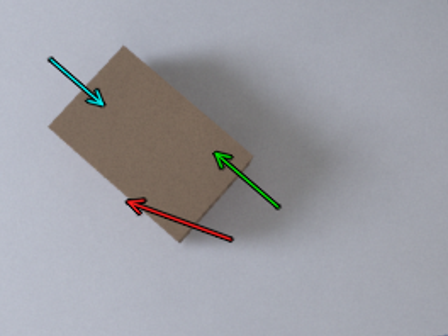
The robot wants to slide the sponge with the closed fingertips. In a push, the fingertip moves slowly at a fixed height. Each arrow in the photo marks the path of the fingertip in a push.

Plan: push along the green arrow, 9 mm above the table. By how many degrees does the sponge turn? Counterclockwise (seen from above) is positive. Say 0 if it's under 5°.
15
